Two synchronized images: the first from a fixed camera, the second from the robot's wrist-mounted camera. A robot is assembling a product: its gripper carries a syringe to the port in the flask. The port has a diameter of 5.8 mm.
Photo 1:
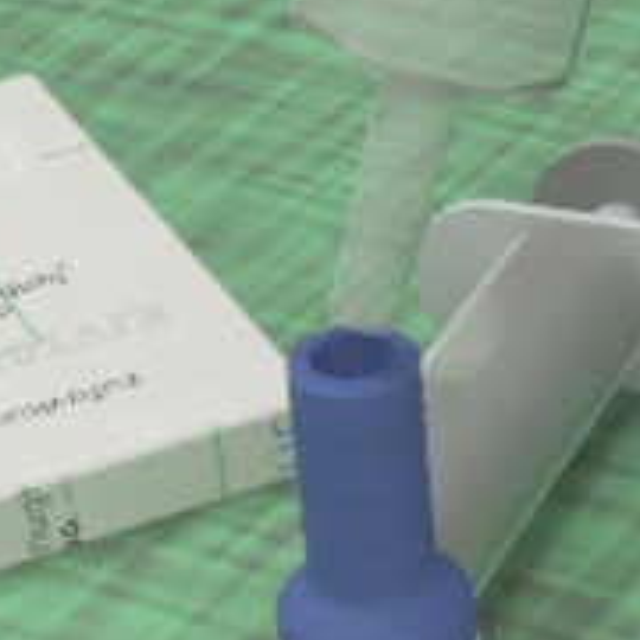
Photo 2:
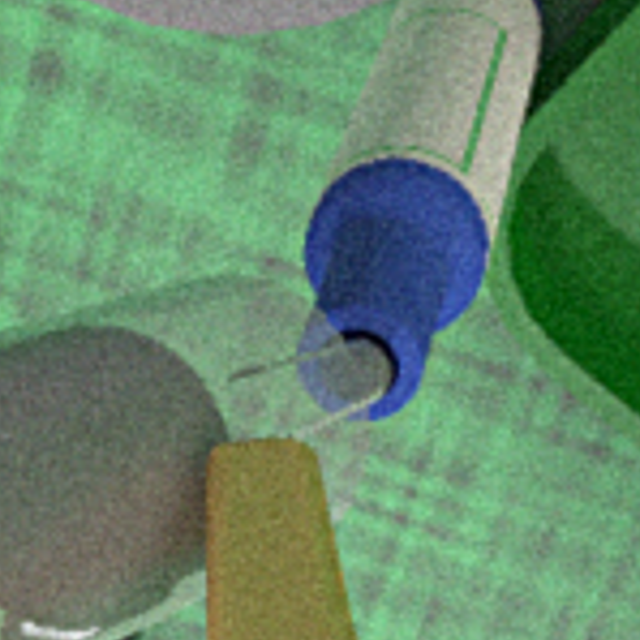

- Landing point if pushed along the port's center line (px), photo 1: [364, 361]
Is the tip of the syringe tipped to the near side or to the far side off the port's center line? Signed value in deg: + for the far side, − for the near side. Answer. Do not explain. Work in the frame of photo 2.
+9
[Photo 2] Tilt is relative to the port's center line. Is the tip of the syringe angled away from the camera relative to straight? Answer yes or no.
yes
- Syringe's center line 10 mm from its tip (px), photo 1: [398, 176]
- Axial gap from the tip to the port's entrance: 3.1 mm
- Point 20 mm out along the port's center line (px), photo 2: [315, 498]
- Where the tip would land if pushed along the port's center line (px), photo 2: [366, 353]
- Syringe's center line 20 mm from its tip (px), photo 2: [228, 421]
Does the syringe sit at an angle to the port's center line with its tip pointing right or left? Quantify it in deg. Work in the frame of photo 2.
20° right
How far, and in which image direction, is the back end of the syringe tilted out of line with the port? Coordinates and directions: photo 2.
20° to the left
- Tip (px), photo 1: [361, 321]
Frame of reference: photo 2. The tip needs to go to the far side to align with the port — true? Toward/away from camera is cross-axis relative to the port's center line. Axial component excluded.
Yes
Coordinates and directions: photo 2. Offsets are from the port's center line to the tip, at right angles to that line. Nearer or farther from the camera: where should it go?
farther
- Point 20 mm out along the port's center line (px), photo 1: [327, 82]
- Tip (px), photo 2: [360, 372]
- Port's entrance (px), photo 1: [352, 356]
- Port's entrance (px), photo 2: [358, 366]
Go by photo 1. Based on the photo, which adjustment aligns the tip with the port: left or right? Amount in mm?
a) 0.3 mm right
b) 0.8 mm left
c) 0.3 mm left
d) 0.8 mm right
b
